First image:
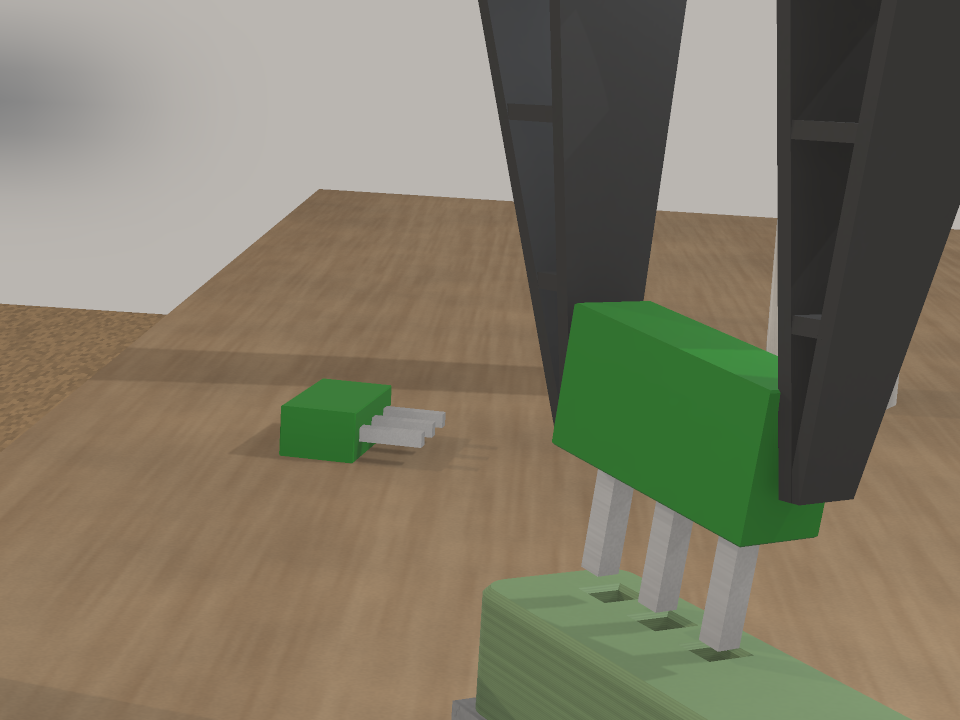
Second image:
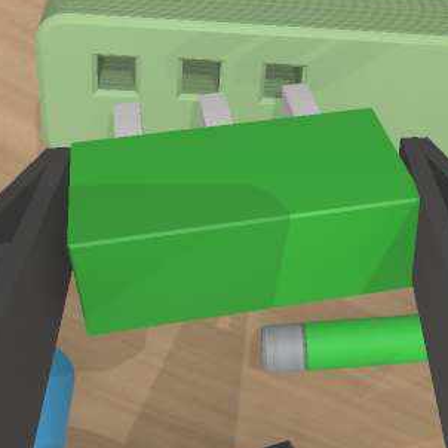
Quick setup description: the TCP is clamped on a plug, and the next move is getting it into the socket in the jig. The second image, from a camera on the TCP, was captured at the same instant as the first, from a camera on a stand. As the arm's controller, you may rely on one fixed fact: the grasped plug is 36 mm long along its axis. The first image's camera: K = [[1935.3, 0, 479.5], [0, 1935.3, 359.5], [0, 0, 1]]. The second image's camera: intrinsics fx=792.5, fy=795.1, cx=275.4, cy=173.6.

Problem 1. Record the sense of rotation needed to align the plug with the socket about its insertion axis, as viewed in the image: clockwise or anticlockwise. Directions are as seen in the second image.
clockwise
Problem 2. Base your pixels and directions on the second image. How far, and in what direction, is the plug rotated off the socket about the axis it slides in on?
7 degrees counterclockwise
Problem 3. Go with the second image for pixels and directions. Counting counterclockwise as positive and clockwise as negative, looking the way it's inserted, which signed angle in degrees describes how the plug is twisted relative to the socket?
7°
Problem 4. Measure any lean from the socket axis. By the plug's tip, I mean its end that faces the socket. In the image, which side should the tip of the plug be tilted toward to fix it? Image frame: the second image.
Right
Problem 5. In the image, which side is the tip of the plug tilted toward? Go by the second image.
Left
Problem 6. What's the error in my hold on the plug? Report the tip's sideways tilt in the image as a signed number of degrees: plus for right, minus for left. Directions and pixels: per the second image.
-6°
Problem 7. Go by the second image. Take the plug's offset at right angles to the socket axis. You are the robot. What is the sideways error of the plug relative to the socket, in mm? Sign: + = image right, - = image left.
+1.6 mm
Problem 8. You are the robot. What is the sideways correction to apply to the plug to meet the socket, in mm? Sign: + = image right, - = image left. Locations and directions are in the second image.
-1.6 mm
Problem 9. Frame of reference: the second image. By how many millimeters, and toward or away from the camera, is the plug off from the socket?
2.3 mm away from the camera.
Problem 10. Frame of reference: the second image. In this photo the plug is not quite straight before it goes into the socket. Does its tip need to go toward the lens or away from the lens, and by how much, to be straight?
Toward the lens, 2°
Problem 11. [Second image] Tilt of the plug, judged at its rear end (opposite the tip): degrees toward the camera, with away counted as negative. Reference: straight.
2°
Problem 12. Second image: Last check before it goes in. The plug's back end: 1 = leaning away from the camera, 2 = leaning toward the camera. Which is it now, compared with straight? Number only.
2
